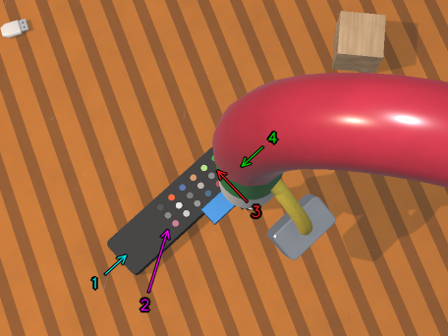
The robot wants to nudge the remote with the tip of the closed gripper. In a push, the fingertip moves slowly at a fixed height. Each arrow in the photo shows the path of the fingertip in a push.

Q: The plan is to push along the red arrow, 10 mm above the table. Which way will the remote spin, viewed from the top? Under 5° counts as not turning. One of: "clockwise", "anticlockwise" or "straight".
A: anticlockwise
